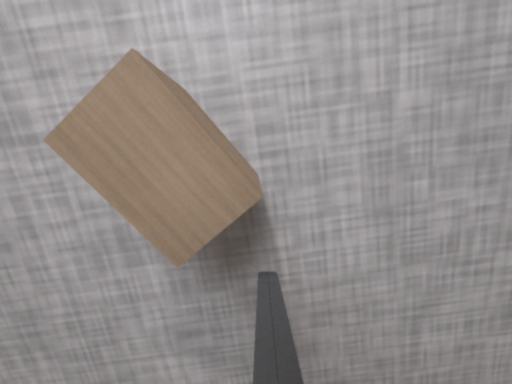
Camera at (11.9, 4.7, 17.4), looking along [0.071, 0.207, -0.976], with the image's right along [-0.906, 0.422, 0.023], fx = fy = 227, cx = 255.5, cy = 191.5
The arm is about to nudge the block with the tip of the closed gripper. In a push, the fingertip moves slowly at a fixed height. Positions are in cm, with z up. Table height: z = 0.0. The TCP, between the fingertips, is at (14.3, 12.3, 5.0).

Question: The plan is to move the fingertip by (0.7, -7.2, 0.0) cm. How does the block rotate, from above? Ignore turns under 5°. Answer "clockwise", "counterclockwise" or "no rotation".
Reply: counterclockwise

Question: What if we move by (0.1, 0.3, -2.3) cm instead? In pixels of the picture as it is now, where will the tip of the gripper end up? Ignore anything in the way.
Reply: (265, 260)

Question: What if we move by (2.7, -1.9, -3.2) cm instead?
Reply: (220, 242)

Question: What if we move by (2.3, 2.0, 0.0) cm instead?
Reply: (247, 314)

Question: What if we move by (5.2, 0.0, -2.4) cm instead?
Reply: (200, 283)
